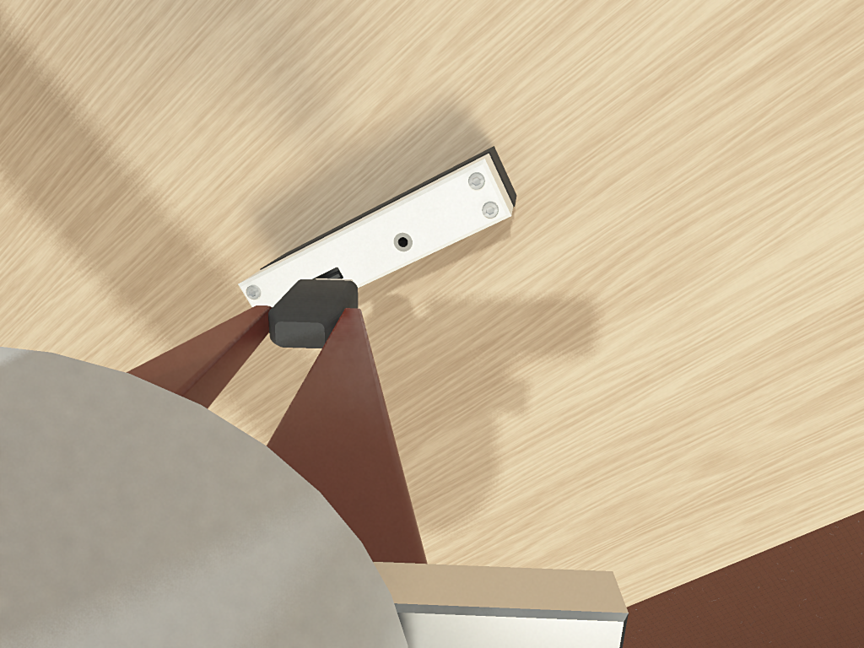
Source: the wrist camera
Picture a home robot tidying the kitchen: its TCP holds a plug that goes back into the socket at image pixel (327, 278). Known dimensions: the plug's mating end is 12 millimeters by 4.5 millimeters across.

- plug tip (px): (334, 285)
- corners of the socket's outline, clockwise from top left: (310, 279), (337, 266), (344, 278), (317, 290)
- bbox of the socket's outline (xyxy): [310, 266, 344, 290]
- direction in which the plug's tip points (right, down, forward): [0.03, -0.31, 0.95]
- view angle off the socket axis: 26°
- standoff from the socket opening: 38.4 mm
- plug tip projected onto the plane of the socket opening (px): (366, 255)

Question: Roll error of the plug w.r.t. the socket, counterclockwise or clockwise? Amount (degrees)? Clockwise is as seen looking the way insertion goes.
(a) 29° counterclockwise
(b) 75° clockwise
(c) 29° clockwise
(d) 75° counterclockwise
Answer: c

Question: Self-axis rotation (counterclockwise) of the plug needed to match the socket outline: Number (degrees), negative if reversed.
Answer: 29

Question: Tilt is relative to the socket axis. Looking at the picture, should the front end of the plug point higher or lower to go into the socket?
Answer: higher

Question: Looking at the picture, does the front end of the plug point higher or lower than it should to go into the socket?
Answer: lower

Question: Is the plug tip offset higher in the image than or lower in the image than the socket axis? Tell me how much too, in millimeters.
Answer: 10.1 mm higher

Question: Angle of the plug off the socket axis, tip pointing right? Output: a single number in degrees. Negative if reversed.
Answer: -8

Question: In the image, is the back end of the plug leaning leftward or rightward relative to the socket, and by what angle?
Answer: Rightward, 8°

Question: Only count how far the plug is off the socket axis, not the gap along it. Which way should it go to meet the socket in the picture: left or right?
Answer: Left

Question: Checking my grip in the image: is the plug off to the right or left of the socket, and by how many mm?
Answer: Right, 16.1 mm
